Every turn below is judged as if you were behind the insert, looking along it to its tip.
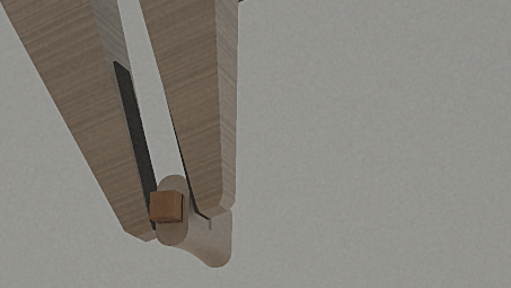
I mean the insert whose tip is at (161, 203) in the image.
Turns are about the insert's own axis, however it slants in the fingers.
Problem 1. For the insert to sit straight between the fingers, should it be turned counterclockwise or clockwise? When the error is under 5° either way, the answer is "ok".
clockwise
